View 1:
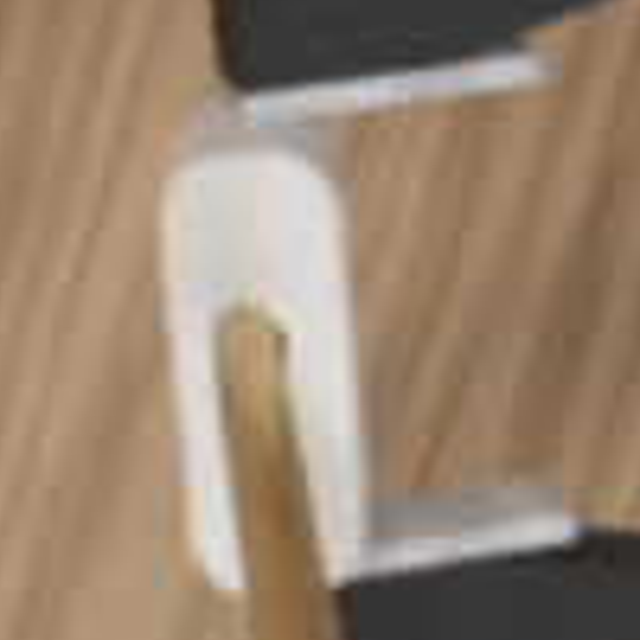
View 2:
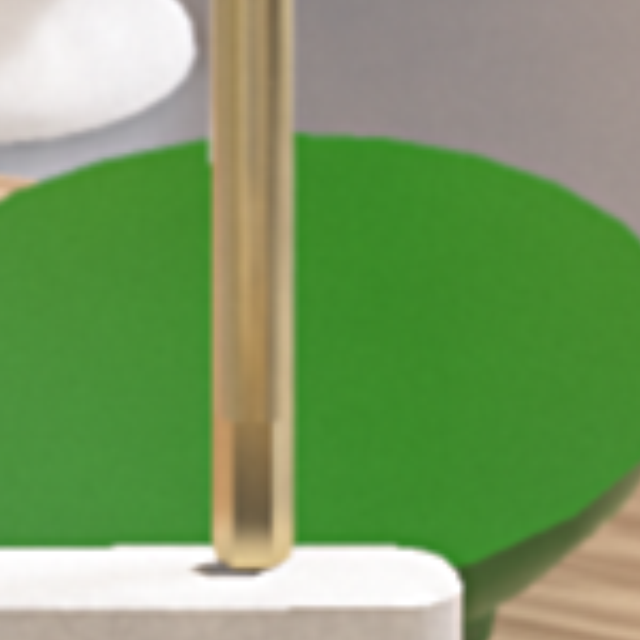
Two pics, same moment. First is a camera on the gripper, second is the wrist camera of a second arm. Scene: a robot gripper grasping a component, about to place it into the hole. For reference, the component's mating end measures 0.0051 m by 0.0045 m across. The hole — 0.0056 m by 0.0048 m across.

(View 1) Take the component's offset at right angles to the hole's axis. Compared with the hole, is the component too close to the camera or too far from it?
Too close
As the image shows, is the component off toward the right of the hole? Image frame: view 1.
No
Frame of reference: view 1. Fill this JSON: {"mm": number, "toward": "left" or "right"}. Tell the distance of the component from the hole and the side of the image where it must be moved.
{"mm": 1.1, "toward": "right"}
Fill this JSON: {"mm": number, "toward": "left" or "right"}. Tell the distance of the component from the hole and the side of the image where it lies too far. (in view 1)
{"mm": 1.1, "toward": "left"}
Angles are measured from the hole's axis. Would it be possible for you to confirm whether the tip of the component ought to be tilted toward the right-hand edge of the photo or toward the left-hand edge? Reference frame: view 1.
It ought to be tilted toward the right-hand edge.
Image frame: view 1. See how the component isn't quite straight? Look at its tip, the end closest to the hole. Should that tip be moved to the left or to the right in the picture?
Right
